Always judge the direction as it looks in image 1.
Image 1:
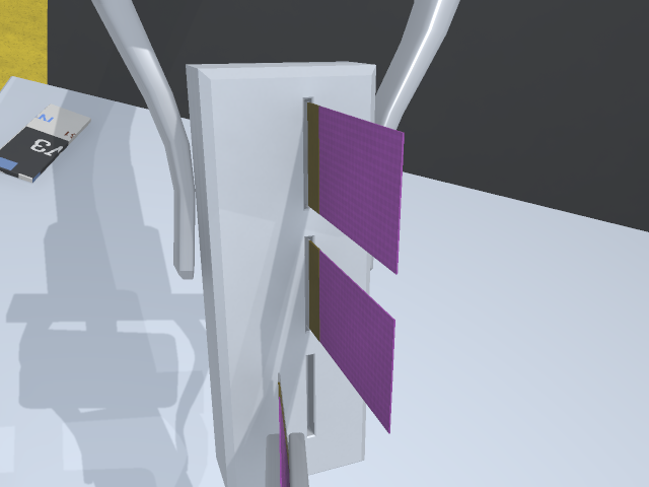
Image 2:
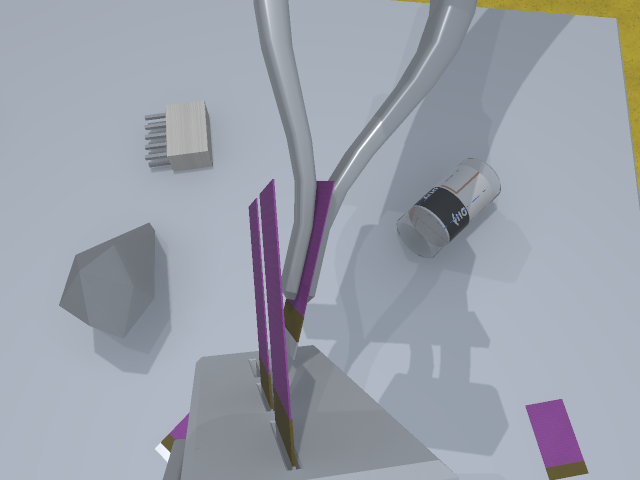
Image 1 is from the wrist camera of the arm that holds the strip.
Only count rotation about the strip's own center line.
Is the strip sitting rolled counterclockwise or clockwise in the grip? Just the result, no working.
Counterclockwise
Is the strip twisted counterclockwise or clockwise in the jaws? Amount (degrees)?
Counterclockwise, 4°
